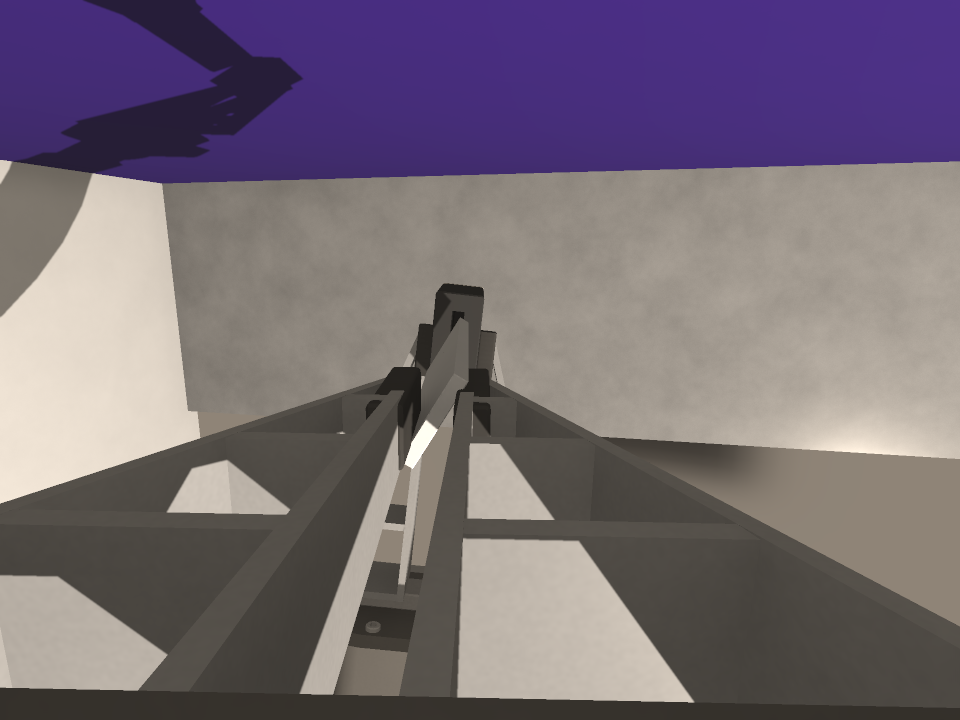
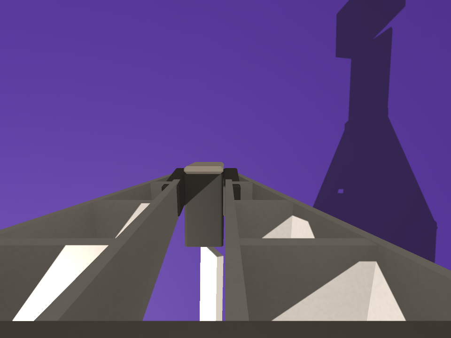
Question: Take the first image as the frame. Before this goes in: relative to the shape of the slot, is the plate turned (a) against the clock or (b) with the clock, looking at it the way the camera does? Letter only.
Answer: b
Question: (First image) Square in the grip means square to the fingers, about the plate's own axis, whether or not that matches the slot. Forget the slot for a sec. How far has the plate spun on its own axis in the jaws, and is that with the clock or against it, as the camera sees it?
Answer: 30.9 degrees with the clock
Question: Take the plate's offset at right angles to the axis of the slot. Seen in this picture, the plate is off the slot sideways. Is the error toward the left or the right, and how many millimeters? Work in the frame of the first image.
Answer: Toward the left, 2.0 mm
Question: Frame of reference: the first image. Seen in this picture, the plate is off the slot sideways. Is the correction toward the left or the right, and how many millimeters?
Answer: Toward the right, 2.0 mm
